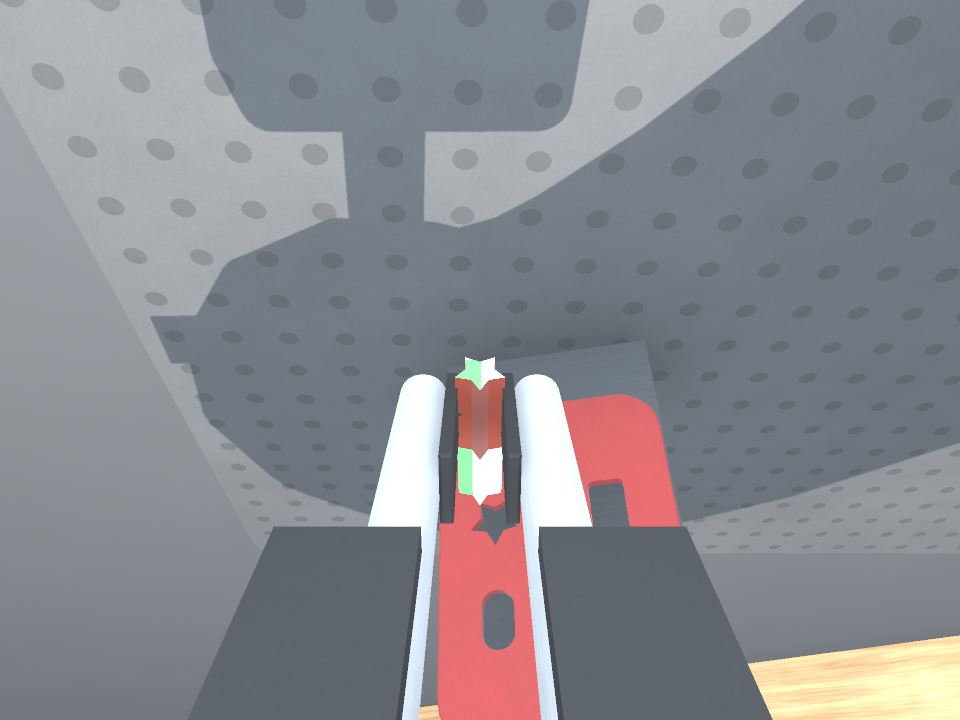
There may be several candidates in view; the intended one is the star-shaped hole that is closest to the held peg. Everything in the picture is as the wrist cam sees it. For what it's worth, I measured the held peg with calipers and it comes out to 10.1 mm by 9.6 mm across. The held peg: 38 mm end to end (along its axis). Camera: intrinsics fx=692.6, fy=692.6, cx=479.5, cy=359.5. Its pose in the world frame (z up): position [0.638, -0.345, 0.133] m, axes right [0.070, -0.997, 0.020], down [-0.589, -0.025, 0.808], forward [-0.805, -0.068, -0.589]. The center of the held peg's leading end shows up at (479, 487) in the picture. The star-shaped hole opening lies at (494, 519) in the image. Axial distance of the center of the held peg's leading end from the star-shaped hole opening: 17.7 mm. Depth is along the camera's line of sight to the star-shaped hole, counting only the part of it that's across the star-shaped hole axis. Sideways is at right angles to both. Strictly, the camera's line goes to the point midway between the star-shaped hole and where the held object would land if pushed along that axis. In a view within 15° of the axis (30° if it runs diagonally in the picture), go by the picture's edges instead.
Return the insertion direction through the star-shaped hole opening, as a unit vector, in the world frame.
[-0.96, -0.28, 0.00]
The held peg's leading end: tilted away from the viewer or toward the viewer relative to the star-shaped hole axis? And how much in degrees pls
Toward, 5°
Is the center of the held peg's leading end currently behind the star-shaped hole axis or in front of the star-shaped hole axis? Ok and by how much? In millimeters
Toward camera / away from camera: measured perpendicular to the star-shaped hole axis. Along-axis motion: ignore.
Behind, 1 mm
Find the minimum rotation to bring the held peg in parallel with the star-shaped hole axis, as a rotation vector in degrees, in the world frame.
[3, -11, 12]
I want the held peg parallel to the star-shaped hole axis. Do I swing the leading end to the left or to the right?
Right
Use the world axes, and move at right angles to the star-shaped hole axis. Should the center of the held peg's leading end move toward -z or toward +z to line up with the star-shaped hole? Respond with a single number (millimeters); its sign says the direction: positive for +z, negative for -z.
1
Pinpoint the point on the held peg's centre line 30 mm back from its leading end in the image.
(479, 400)
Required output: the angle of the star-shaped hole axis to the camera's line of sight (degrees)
25°
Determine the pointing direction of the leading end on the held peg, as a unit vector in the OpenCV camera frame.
[0.00, 0.73, 0.68]
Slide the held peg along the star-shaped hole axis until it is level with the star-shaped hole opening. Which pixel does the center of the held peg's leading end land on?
(494, 516)
